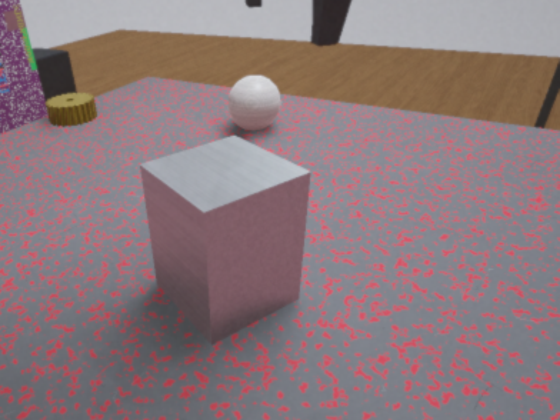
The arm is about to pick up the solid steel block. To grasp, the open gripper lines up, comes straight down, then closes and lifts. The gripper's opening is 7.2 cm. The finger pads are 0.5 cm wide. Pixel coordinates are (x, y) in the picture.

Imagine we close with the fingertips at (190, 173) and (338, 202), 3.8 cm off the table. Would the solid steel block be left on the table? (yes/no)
yes
